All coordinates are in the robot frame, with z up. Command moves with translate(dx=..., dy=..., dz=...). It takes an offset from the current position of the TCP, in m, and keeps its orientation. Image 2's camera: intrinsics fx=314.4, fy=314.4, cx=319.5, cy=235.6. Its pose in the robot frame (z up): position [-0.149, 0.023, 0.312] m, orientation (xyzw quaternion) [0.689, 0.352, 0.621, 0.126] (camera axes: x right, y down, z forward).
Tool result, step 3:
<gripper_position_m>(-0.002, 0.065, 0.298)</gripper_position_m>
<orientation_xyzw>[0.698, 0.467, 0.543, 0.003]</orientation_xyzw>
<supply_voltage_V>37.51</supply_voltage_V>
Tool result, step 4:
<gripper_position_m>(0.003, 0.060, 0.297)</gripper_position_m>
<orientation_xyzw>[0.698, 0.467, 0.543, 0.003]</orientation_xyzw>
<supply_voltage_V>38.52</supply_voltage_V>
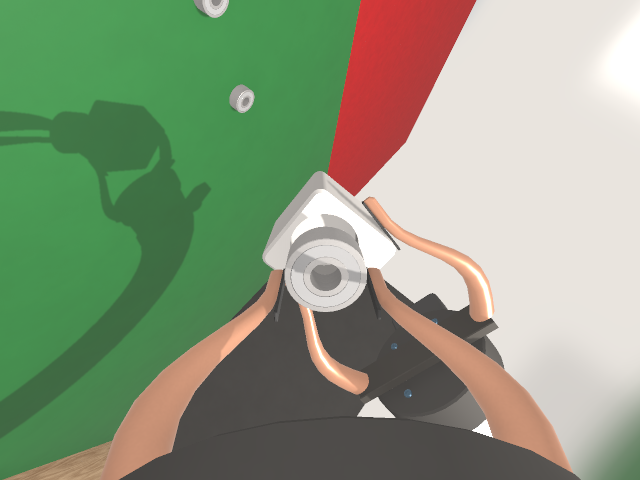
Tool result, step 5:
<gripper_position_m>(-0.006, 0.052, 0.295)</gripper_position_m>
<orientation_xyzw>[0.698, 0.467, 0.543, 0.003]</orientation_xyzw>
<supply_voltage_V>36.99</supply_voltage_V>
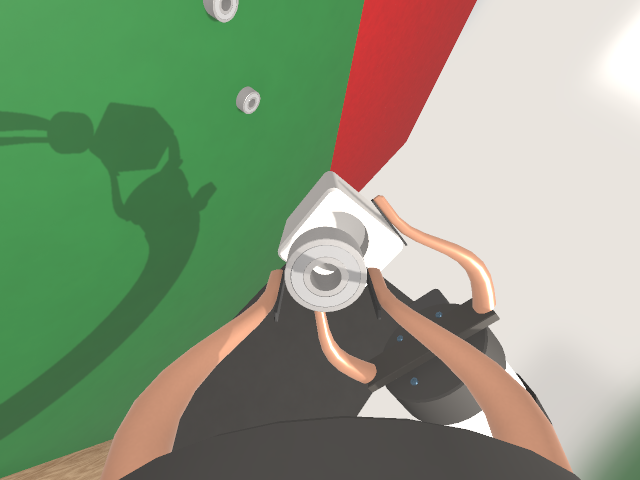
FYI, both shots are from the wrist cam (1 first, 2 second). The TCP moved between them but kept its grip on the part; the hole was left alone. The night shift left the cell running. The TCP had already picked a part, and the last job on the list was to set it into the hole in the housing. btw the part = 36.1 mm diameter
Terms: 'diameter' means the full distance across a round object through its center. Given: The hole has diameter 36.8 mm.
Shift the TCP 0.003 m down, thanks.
translate(dx=0.000, dy=0.000, dz=-0.003)
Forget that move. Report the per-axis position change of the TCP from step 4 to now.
(-0.009, -0.008, -0.002)
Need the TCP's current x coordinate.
-0.006
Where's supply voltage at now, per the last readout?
36.99 V
